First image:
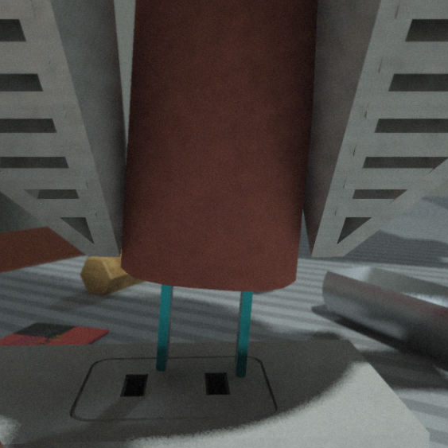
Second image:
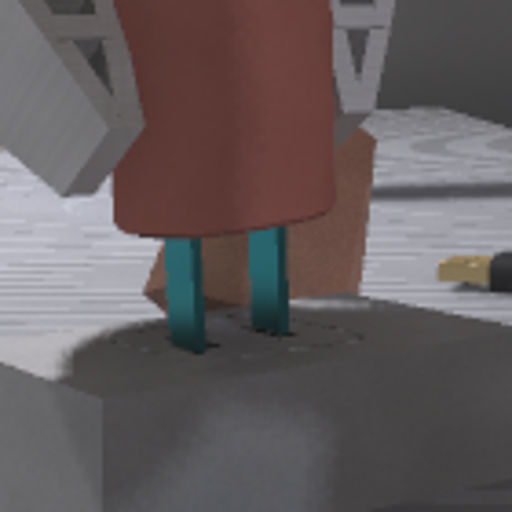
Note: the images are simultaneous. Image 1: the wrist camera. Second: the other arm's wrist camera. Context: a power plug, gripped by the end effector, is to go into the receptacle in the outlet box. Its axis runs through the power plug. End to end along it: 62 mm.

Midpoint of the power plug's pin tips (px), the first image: (201, 367)
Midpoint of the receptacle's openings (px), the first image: (175, 384)
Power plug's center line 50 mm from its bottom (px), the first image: (225, 52)
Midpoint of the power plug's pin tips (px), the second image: (229, 340)
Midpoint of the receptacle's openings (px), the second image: (232, 336)
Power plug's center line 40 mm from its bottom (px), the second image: (214, 17)
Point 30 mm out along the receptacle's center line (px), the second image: (237, 104)
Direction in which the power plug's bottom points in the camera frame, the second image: [0.10, 0.94, 0.33]
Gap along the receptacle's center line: 0.7 mm
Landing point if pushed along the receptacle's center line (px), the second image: (229, 346)
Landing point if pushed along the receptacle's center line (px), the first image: (201, 372)
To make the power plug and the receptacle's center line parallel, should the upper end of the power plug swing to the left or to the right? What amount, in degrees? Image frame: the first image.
Left, 5 deg
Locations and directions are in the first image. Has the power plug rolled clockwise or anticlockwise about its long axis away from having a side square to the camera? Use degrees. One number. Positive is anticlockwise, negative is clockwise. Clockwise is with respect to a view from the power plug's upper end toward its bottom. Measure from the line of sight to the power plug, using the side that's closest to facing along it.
0
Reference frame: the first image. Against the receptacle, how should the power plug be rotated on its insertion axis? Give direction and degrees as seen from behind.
Anticlockwise 3°
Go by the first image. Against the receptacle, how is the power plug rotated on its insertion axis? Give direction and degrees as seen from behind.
Clockwise 3°
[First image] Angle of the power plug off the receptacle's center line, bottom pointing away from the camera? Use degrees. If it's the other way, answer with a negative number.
0
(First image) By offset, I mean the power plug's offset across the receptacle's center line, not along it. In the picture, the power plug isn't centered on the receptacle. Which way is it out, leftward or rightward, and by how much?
Rightward, 4.0 mm
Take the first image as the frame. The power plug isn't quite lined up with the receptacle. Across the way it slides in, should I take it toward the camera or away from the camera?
toward
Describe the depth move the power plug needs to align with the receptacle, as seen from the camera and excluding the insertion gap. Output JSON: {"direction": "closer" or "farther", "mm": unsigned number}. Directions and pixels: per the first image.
{"direction": "closer", "mm": 4.6}
